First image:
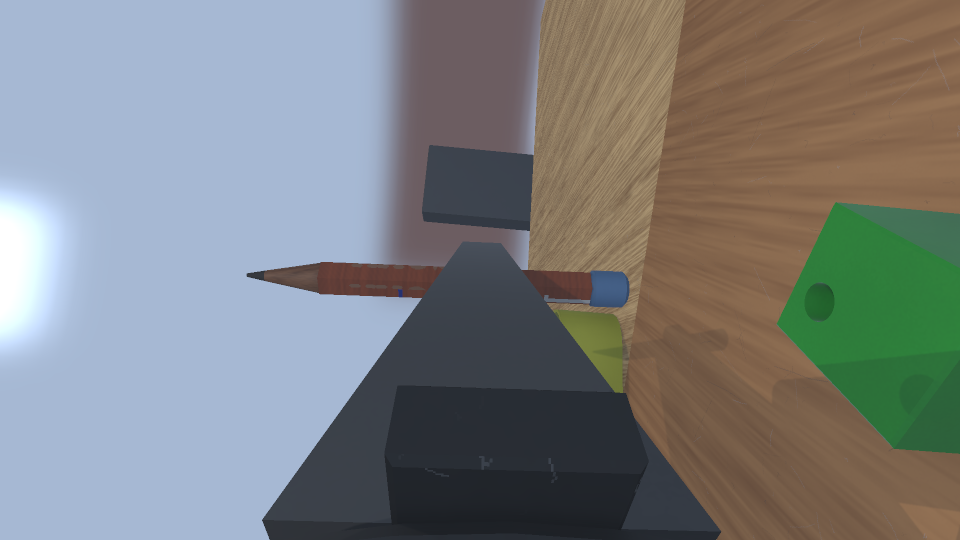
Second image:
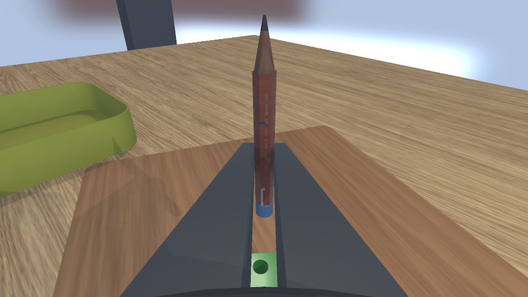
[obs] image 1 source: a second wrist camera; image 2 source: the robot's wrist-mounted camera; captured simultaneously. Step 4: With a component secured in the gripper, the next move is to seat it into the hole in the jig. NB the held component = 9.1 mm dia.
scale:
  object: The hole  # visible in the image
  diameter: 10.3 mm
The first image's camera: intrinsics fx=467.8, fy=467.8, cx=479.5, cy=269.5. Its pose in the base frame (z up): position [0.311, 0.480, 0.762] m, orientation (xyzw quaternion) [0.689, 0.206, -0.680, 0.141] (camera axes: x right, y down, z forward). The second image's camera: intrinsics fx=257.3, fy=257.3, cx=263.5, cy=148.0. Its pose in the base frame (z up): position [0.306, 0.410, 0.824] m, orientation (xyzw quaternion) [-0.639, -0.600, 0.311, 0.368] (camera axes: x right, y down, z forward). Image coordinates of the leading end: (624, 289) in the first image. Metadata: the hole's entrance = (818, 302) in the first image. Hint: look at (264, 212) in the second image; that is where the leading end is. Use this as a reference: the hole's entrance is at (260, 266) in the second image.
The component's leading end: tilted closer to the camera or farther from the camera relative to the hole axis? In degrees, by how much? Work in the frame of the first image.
0.5 deg closer
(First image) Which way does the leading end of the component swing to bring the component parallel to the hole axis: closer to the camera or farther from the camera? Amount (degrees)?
0.5 deg farther
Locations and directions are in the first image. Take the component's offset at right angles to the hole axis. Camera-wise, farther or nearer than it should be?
Nearer
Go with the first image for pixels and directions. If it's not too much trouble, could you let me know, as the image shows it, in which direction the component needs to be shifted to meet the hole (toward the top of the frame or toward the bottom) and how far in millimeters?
Toward the top of the frame, 1.1 mm
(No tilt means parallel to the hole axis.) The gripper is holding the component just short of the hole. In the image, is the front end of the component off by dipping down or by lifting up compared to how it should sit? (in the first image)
up
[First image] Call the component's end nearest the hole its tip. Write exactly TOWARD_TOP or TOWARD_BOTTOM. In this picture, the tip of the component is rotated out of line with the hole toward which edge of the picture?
TOWARD_TOP
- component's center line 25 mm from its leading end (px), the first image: (526, 285)
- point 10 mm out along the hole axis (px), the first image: (781, 298)
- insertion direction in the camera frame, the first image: [1.00, 0.09, 0.04]
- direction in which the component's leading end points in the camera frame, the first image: [1.00, 0.04, 0.03]
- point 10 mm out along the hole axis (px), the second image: (261, 257)
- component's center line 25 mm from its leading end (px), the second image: (264, 176)
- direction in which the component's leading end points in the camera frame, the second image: [0.00, 0.83, 0.55]
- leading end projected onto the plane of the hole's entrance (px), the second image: (260, 269)
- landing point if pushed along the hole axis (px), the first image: (824, 306)
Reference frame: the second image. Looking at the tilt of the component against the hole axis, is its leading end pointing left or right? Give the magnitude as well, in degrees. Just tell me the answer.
2.4 deg right
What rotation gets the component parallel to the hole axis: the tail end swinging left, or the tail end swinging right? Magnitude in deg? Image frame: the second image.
2.4 deg right
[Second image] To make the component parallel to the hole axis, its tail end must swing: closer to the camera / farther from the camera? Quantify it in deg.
1.2 deg farther
